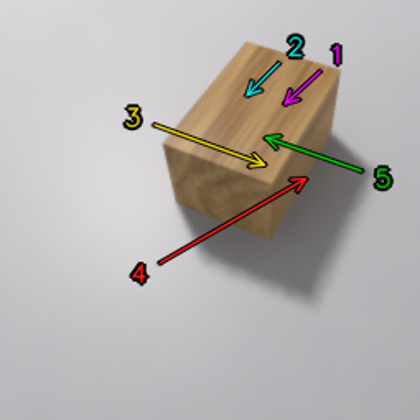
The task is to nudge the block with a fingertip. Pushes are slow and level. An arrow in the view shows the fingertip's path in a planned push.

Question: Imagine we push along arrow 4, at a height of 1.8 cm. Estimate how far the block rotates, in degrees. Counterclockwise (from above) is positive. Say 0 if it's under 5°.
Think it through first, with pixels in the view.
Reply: The push goes from (159, 263) to (305, 178).
In the view, it goes mostly right.
The center of mass is at (257, 136).
The push's line passes below the center of mass.
Pushing right, below the center of mass, turns it counterclockwise.
Answer: 40
